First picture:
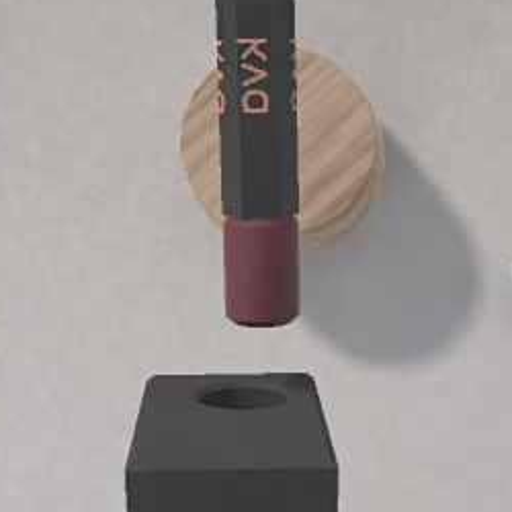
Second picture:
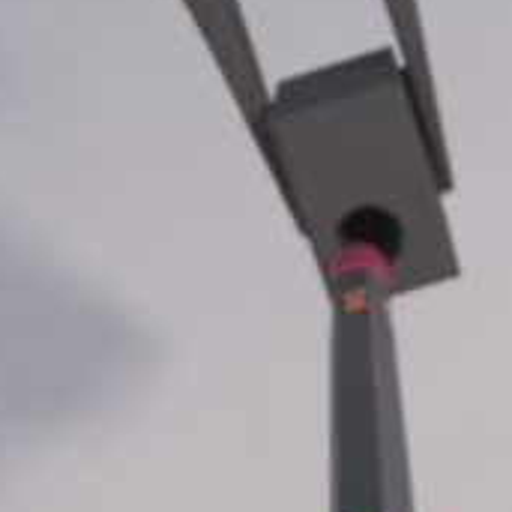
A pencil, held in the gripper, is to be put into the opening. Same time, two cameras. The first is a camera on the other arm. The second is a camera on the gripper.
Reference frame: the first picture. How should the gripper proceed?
Shift the pencil 2.9 mm left and 2.3 mm towards the camera. Then guide it straight in.
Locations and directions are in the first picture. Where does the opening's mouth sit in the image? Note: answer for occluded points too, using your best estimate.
[243, 394]
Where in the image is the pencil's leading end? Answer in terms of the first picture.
[262, 321]
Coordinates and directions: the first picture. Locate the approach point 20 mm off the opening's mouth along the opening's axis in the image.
[240, 252]
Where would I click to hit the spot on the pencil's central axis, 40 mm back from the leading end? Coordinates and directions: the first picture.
[255, 30]
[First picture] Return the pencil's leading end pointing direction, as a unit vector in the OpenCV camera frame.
[0.03, 0.93, 0.37]
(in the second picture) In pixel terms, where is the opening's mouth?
[369, 239]
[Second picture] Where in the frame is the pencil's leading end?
[358, 270]
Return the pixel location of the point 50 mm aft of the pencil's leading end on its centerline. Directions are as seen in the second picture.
[362, 358]
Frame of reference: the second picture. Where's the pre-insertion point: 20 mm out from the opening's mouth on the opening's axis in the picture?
[370, 268]
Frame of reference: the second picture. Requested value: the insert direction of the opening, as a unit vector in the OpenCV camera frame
[0.03, -0.38, 0.93]
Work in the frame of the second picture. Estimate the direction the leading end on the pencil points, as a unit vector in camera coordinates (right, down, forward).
[0.02, -0.38, 0.93]
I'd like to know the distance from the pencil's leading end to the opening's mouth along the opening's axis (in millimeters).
10.0 mm
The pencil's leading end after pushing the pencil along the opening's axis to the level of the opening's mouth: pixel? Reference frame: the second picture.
[357, 255]
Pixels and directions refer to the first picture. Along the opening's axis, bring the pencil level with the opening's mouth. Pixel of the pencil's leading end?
[263, 389]
